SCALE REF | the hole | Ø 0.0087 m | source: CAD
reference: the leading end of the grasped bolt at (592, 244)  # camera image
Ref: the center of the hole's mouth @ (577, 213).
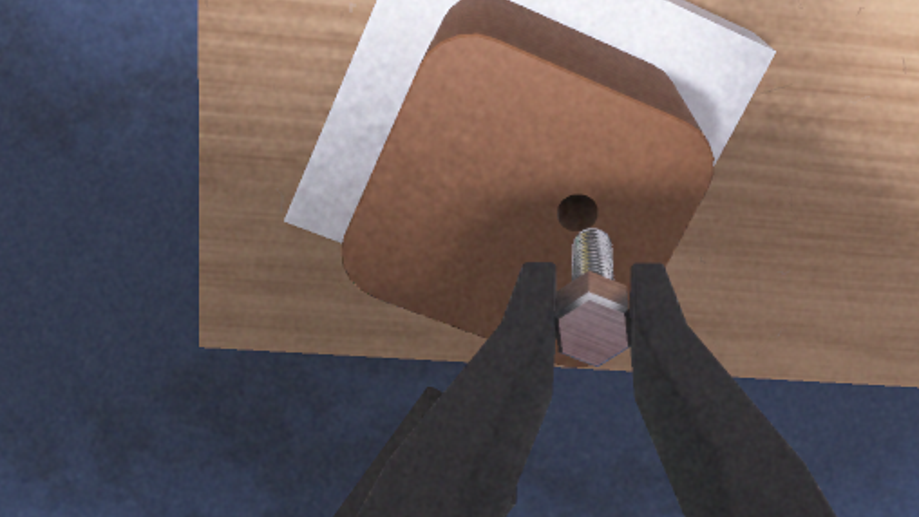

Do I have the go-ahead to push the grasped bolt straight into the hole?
No. Tilt the grasped bolt's back end 4° right, pivoting on its tip. Shift the grasped bolt 2.0 mm left and 3.2 mm closer to the camera. Then guide it straight in.
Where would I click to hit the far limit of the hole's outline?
(580, 231)
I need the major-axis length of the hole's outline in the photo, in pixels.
41 px
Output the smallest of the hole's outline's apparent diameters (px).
37 px
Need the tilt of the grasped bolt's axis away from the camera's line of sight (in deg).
29°
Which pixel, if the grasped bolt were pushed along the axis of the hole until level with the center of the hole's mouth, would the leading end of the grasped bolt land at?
(589, 225)
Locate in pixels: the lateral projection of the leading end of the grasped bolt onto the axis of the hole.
(580, 231)
